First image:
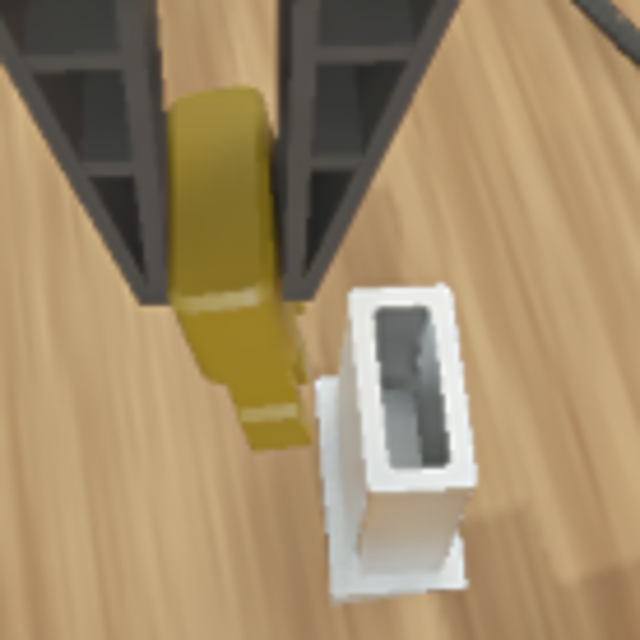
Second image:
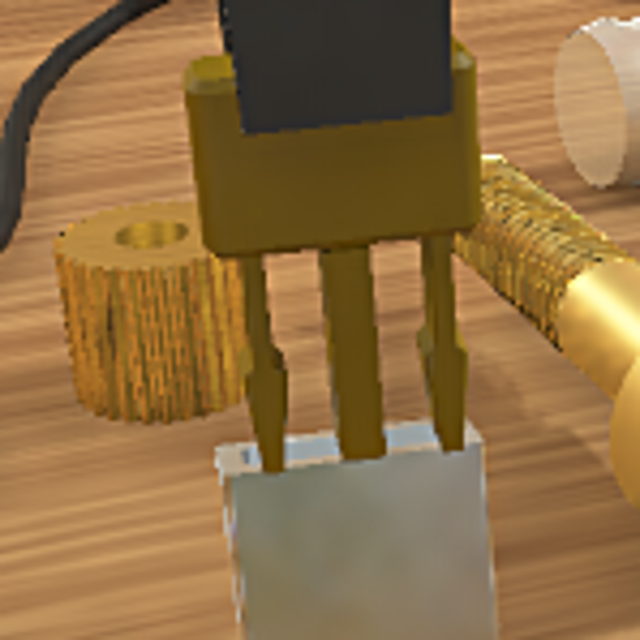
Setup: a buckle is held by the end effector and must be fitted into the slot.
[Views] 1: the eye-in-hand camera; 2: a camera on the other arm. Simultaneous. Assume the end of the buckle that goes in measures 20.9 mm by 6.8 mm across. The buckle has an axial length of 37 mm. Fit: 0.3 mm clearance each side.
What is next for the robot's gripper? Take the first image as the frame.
Tilt the buckle's back end 11° right and 2° to the far side, pivoting on its tip. Shift the buckle 15.1 mm right and 2.9 mm to the far side. Then push it straight in.

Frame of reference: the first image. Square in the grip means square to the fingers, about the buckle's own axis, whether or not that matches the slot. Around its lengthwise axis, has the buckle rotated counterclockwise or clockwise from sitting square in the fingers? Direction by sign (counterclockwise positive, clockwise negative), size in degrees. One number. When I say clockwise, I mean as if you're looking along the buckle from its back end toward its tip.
0

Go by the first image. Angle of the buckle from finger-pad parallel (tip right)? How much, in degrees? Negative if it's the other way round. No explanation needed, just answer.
10
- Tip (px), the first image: (279, 374)
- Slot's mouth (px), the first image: (411, 385)
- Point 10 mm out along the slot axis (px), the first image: (420, 342)
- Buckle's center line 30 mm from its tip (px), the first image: (230, 230)
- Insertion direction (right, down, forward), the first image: [0.02, 0.57, 0.82]
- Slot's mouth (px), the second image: (347, 443)
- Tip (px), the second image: (360, 447)
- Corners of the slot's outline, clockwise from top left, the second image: (240, 448), (444, 422), (457, 438), (245, 466)
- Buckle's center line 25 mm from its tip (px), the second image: (338, 193)
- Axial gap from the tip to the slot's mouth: 3.5 mm
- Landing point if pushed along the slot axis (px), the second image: (364, 482)
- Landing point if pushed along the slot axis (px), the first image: (278, 388)

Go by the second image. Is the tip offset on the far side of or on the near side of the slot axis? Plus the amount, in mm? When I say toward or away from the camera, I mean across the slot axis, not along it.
Near side, 15.4 mm
